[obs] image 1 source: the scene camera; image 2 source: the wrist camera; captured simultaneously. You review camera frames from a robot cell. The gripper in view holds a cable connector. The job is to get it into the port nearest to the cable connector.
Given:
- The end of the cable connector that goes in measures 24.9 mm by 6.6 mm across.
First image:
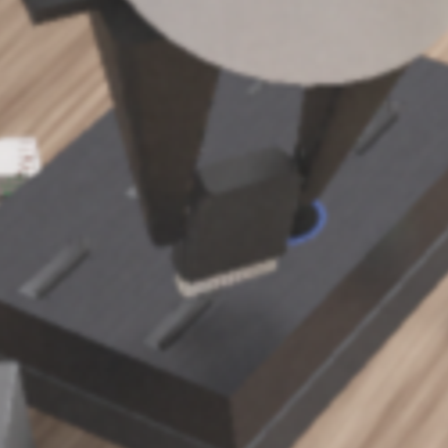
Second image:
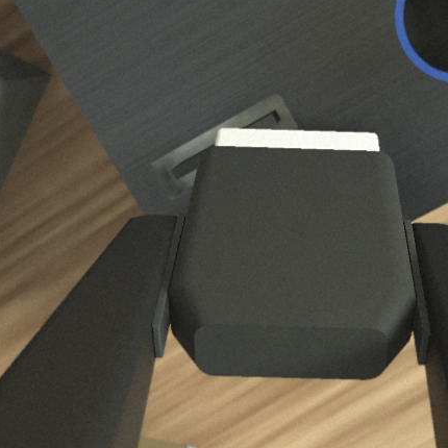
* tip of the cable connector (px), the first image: (225, 272)
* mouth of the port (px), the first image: (183, 317)
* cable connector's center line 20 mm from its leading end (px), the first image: (233, 229)
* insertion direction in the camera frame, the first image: [0.00, 0.67, 0.74]
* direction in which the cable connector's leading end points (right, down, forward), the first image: [-0.22, 0.41, 0.89]
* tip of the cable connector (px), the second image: (297, 148)
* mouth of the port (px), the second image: (223, 147)
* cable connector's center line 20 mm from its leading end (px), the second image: (294, 220)
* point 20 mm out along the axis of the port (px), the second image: (203, 167)
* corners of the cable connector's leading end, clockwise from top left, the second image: (217, 127), (377, 132), (373, 169), (218, 164)
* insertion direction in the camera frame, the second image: [0.04, -0.22, 0.97]
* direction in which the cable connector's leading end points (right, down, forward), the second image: [0.00, -0.56, 0.83]
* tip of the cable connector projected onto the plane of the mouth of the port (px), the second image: (299, 141)
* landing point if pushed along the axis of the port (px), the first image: (228, 297)

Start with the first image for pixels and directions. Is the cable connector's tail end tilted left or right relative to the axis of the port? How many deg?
9° right

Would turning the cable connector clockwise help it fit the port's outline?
No.

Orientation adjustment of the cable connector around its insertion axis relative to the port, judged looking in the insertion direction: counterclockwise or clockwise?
counterclockwise

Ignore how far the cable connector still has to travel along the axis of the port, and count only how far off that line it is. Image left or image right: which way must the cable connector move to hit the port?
Image left

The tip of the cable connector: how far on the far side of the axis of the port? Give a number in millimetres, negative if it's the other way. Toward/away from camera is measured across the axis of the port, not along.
+5.5

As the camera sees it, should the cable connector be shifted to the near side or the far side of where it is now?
the near side

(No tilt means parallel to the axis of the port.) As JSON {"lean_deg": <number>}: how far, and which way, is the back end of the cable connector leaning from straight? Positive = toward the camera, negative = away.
{"lean_deg": 20}

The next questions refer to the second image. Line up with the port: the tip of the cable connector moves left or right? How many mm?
12.9 mm left

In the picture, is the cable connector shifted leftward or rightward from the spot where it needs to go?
It's shifted rightward.
